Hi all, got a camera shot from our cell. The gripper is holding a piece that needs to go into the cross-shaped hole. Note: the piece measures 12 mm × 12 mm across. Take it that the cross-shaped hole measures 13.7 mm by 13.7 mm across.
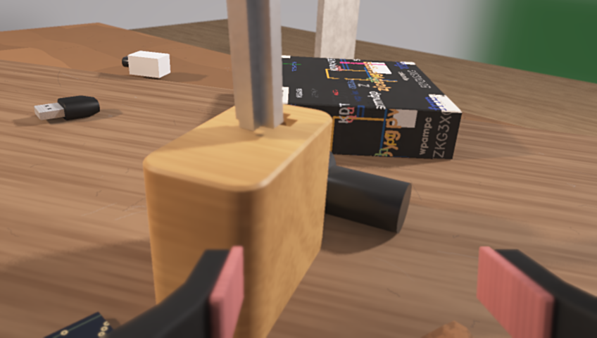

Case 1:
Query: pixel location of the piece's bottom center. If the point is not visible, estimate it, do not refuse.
[259, 122]
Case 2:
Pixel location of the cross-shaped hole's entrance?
[272, 119]
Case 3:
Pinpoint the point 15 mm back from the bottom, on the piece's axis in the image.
[256, 67]
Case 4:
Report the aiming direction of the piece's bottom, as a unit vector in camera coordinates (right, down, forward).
[0.01, 0.86, 0.52]
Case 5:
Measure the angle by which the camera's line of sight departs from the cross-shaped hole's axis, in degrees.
70
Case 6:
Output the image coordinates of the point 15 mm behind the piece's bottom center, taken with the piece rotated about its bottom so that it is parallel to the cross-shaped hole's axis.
[260, 66]
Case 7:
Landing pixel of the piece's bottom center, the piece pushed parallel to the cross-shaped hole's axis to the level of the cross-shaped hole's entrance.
[259, 130]
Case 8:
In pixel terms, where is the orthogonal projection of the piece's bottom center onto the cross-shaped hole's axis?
[272, 110]
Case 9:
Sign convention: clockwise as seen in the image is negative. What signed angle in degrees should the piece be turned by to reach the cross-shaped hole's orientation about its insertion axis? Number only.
8
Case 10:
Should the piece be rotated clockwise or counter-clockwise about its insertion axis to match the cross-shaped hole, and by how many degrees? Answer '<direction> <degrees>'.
counter-clockwise 8
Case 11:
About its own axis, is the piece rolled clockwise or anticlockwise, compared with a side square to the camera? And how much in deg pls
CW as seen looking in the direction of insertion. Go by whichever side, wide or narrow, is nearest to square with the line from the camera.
35° clockwise
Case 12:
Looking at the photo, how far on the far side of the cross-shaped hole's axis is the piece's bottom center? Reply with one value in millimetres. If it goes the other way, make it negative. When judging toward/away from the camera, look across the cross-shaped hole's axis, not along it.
-9.6
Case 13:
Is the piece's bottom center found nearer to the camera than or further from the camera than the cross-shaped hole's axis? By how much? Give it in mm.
9.6 mm nearer
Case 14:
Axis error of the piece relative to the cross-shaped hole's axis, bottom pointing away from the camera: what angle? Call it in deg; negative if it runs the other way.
5
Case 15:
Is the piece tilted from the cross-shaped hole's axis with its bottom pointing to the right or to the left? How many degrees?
4° right
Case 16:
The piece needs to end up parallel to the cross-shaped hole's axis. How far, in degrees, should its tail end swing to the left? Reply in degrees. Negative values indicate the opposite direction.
-4
